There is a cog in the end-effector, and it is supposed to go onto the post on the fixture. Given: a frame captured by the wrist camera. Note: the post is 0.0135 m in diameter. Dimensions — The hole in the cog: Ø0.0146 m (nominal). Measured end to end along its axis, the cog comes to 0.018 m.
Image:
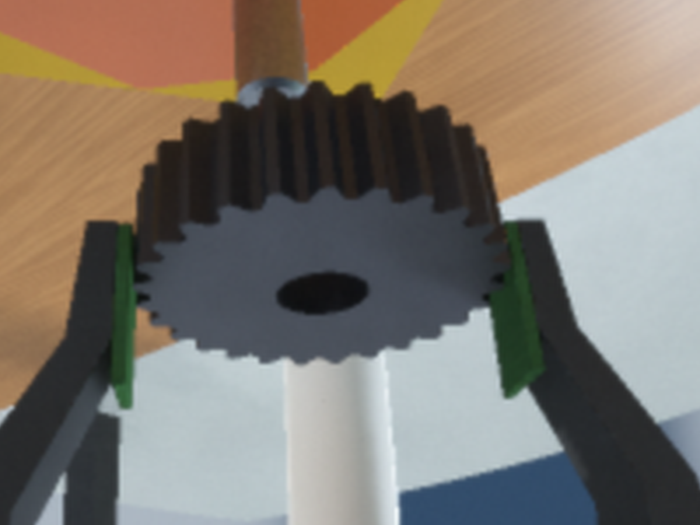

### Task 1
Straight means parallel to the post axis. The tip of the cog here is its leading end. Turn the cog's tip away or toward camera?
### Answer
toward
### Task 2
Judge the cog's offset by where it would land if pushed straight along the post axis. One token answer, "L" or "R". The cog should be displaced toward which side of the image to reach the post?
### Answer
L
